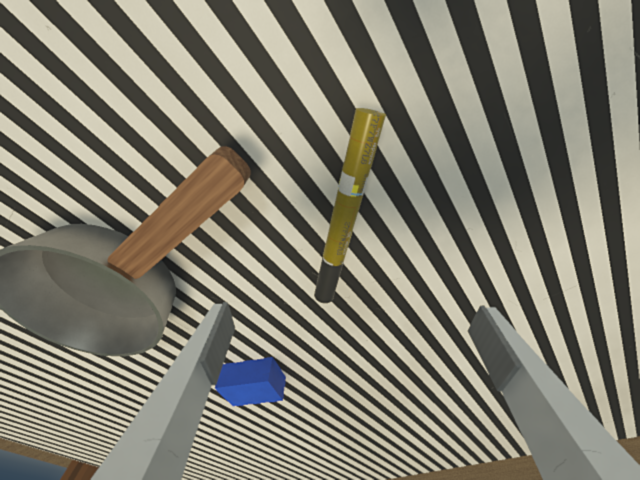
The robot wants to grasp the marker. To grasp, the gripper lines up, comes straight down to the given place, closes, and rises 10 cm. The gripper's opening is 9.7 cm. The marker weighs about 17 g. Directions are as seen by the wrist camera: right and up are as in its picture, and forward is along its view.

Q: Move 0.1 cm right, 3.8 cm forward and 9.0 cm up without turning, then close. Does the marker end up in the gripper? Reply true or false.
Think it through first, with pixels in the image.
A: Open fingertips: (257, 132) and (434, 131)
Their height above the table: 0.7 cm
Way in: clear.
The fingers overlap it by 0.9 cm from their tips.
Width at the pads: 1.6 cm
Once gripped, the pads press on it head-on.
Weight: about 17 g
Center of mass: (342, 224), 6.0 cm horizontally from the middle of where it's gripped
The pads can hold that.
Answer: true

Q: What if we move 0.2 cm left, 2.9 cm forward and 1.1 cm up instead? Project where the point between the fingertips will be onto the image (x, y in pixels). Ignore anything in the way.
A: (341, 278)

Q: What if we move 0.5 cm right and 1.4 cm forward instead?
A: (357, 307)

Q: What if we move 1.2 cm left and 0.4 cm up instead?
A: (320, 305)

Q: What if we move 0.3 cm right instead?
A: (358, 316)

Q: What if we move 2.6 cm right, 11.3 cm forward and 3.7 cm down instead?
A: (366, 321)

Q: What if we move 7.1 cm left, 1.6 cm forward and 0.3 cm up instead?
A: (194, 299)

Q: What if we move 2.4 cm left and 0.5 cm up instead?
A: (290, 304)
